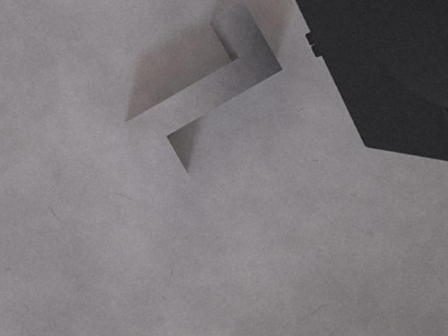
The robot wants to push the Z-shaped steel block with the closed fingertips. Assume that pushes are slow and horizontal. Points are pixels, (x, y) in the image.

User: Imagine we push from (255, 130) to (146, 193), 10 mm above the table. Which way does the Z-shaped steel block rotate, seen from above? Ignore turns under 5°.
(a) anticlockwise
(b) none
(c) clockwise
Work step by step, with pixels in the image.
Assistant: In the image, it goes mostly left.
The center of mass is at (200, 97).
The push's line passes below the center of mass.
Pushing left, below the center of mass, turns it clockwise.
Answer: c
